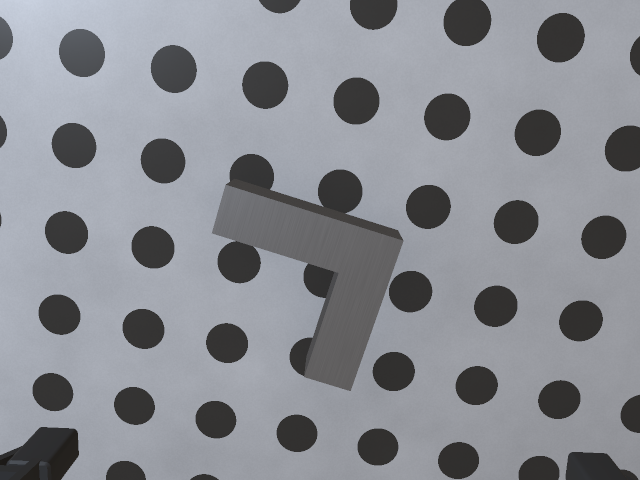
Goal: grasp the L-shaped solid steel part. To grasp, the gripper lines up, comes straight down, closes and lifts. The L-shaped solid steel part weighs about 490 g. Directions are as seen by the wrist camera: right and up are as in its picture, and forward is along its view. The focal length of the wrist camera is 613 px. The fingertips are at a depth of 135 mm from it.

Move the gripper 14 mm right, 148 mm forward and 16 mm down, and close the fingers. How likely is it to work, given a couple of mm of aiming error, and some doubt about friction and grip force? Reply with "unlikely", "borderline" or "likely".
unlikely

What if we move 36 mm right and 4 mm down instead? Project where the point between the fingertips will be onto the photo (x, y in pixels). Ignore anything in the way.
[485, 472]

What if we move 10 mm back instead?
[321, 472]

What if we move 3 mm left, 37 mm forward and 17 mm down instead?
[310, 469]

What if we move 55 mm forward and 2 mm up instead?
[320, 385]
